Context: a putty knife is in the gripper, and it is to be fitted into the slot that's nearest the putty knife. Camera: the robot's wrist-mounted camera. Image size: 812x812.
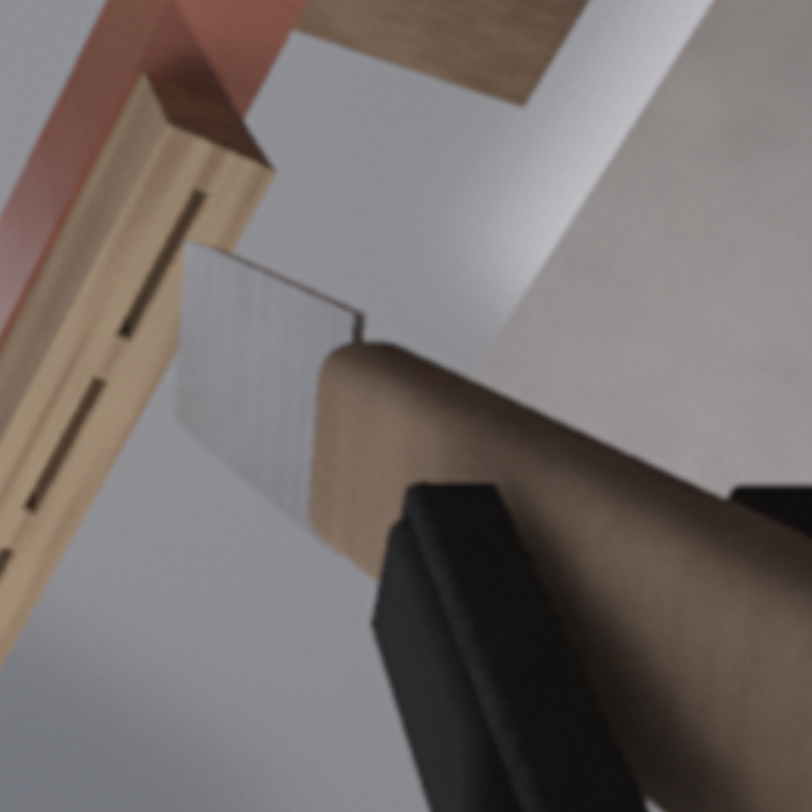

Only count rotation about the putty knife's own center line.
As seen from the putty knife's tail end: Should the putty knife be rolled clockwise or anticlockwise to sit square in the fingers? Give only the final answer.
anticlockwise

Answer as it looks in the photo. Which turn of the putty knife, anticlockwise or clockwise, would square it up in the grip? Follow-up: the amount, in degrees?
2 degrees anticlockwise
